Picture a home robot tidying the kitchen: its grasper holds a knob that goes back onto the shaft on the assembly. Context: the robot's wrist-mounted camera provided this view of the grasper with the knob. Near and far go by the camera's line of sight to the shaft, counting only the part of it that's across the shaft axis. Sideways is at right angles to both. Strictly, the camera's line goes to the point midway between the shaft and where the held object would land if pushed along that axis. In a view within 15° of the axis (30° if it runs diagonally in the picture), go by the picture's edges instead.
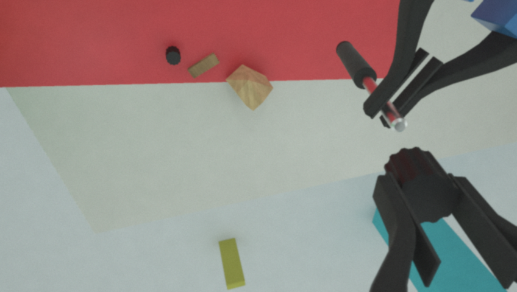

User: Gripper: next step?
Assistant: Swing the knob's back end 6° to the far side, pivoting on its leading end. Shift the knob 0.0052 m right and 0.0055 m to the near side. Then push it straight on.
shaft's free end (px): [399, 126]
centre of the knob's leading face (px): [410, 169]
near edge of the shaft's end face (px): [397, 122]
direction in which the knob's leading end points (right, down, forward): [0.17, -0.40, 0.90]
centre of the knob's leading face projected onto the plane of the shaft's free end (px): [394, 143]
